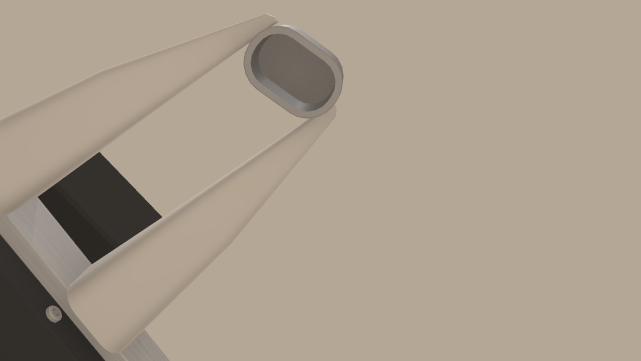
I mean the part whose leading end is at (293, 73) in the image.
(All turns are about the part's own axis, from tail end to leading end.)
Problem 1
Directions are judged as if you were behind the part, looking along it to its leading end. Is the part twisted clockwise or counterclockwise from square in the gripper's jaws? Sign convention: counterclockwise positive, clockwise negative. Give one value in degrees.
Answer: -19.7
